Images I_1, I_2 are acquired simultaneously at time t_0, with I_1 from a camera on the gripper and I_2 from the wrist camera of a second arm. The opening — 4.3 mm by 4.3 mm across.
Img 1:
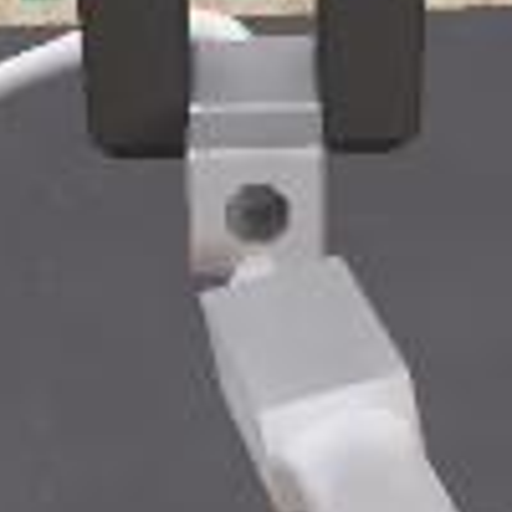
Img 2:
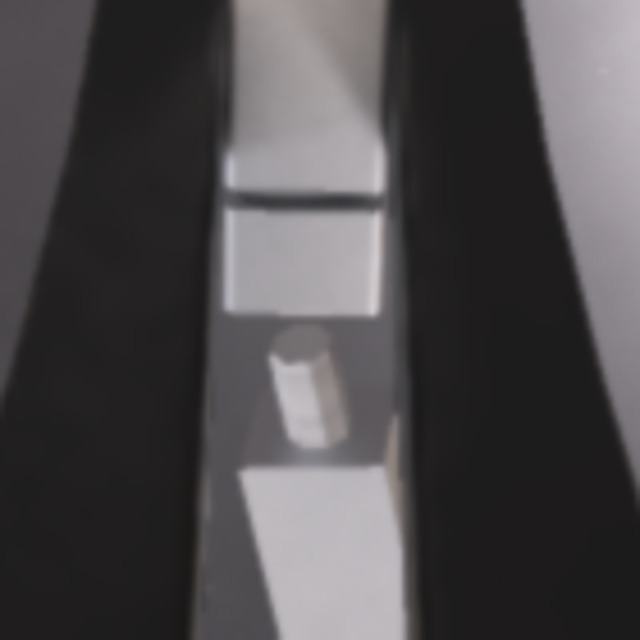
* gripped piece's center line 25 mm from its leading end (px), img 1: [351, 457]
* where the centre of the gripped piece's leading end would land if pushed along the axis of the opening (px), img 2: [303, 250]
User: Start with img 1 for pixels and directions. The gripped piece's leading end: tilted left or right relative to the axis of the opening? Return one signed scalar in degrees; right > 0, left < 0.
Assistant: -12
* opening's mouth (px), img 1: [257, 214]
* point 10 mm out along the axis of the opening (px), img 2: [299, 405]
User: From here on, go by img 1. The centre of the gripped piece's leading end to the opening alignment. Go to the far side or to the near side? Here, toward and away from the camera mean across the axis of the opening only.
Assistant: near side
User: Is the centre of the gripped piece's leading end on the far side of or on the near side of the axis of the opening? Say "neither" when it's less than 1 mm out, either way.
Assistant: far side
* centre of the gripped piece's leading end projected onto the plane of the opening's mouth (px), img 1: [258, 239]
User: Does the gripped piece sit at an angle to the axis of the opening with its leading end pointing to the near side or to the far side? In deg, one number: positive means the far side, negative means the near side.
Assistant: 0
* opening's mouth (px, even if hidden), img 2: [302, 269]
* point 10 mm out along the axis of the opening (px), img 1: [258, 275]
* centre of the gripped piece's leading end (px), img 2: [301, 344]
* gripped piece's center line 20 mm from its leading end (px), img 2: [359, 595]
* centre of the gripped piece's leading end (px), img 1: [259, 281]
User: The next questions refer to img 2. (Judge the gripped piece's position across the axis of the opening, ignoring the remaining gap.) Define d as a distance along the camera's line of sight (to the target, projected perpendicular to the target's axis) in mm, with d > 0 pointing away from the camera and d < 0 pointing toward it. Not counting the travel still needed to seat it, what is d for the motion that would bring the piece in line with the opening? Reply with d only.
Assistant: -1.8
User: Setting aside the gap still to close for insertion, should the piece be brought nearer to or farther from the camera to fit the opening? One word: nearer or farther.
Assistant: nearer
